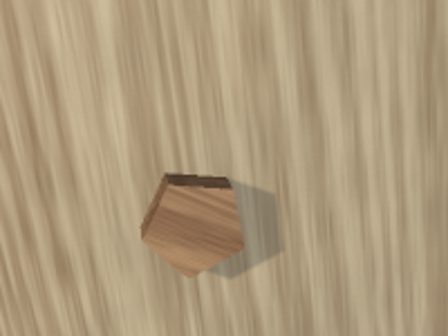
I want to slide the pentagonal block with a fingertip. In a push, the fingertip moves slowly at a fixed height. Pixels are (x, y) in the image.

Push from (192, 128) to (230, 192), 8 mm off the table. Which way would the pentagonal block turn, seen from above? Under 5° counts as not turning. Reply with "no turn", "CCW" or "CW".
CW
